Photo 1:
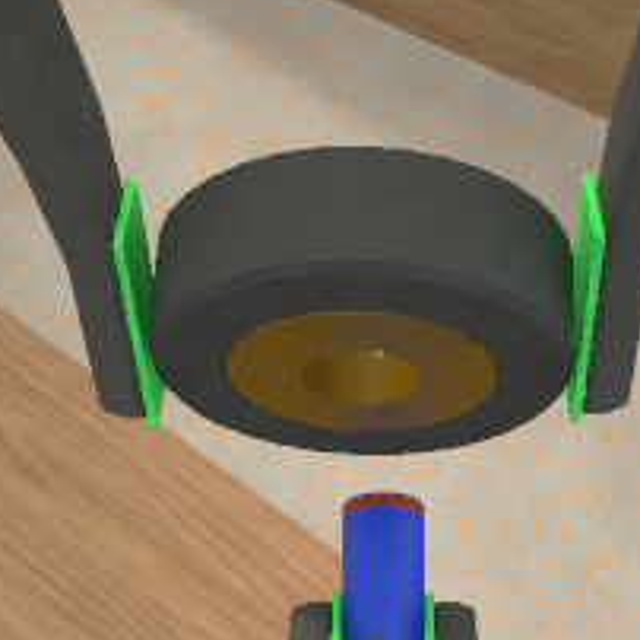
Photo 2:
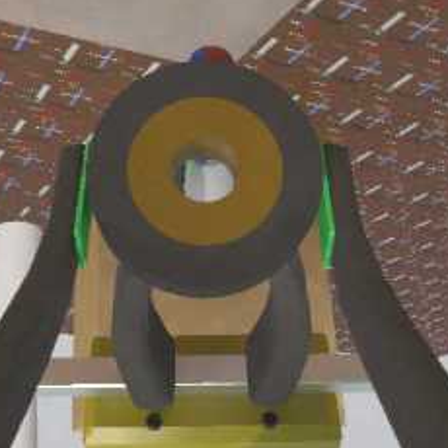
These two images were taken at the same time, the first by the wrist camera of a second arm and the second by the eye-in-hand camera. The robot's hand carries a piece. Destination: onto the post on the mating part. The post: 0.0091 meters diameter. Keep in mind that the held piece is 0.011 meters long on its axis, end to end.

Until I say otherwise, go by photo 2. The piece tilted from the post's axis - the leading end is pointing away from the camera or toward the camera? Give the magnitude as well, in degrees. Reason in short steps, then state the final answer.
Leading end at (203, 187)
10 mm back along its center line: (204, 170)
If it were straight, that would be at (203, 169)
The difference has a component of 1.0 px toward the camera
At about 5.64 px/mm, that's 1.0 / 5.64 = 0.2 mm
Its back end leans asin(0.2 / 10) = 1° that way, so its leading end points away from the camera
=> Away, 1 degree
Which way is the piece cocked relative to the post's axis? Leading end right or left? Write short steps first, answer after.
Leading end at (203, 187)
10 mm back along its center line: (204, 170)
If it were straight, that would be at (203, 169)
The difference has a component of 1.7 px right
At about 5.95 px/mm, that's 1.7 / 5.95 = 0.3 mm
Its back end leans asin(0.3 / 10) = 2° that way, so its leading end points left
=> Left
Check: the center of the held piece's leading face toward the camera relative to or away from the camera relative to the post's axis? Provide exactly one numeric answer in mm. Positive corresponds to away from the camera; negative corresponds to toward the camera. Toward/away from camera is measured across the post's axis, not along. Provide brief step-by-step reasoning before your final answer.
Photo 2: leading end at (203, 187), post at (211, 66)
Photo 1: leading end at (361, 378), post at (383, 506)
Let g be the gap along the axis, d the offset away from photo 2's camera, and s the offset to the right in photo 2
s ≈ -1.2 mm
In photo 2 it looks -21.8 mm out along the axis: 0.44 g + 0.9 d + 0.01 s = -21.8
In photo 1 it looks 12.0 mm out along the axis: 0.93 g - 0.36 d + 0.01 s = 12.0
Solving: g = 3.0 mm, d = -25.7 mm
=> -25.7
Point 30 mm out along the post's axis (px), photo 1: (383, 269)
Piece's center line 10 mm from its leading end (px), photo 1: (364, 282)
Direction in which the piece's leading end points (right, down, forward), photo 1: [-0.03, 0.96, -0.27]
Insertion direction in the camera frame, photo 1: [0.00, 0.96, -0.28]
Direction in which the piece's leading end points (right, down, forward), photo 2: [-0.02, 0.34, 0.94]
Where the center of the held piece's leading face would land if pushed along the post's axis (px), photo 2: (203, 192)
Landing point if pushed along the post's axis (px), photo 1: (361, 407)
